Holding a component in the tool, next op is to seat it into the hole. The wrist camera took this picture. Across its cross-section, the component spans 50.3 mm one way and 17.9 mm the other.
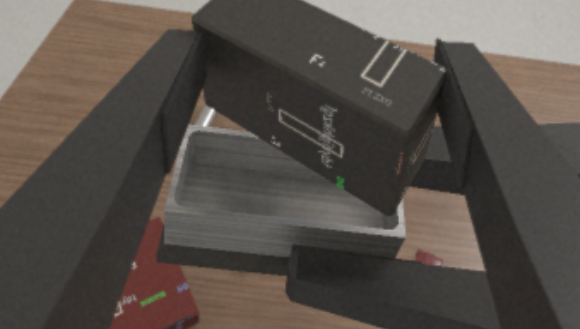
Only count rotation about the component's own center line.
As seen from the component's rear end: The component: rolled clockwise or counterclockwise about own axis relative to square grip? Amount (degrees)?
Clockwise, 30.7 degrees
